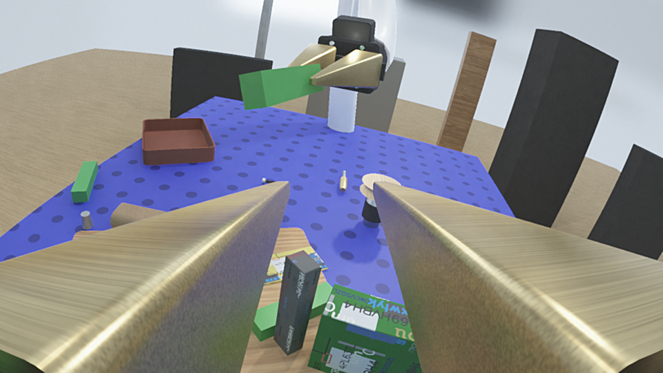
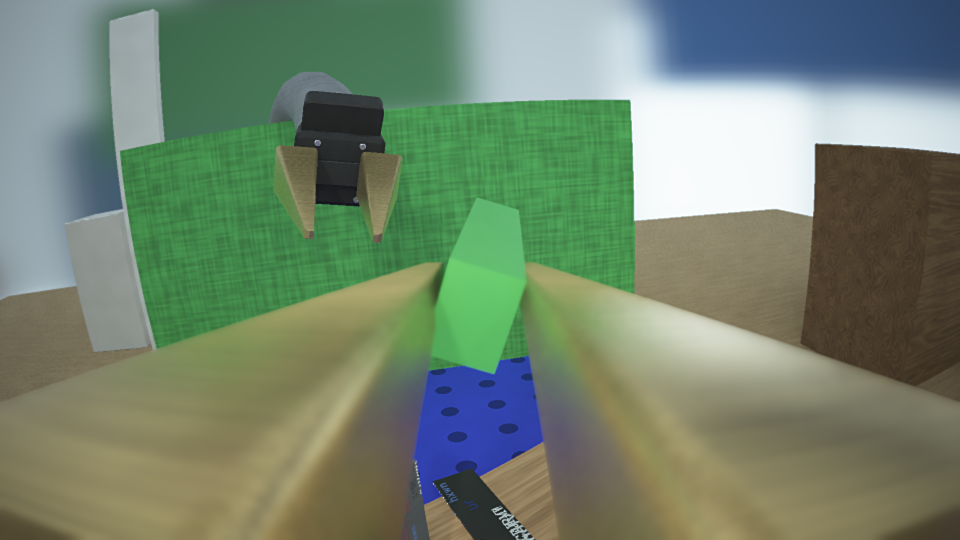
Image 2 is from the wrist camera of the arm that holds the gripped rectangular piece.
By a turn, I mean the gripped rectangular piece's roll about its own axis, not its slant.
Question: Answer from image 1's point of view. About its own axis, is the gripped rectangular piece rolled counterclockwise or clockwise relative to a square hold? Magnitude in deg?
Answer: Counterclockwise, 16°
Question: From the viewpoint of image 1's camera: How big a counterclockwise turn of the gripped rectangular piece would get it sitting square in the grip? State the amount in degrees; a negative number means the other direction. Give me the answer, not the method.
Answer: -16
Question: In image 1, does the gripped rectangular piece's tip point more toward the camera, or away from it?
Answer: Toward
